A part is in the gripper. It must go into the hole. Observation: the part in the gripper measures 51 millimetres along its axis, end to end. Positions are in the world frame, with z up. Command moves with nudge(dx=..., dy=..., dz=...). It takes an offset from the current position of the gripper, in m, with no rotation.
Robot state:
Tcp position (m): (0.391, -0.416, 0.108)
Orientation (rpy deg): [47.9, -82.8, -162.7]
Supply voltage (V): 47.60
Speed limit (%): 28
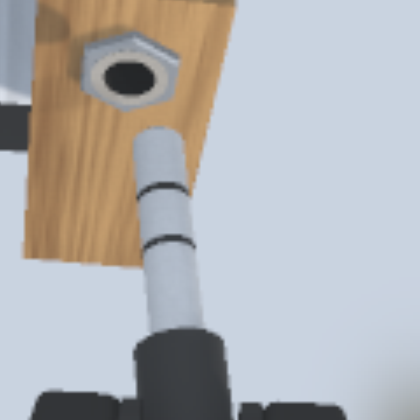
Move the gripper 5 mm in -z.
nudge(dx=0.000, dy=0.000, dz=-0.005)
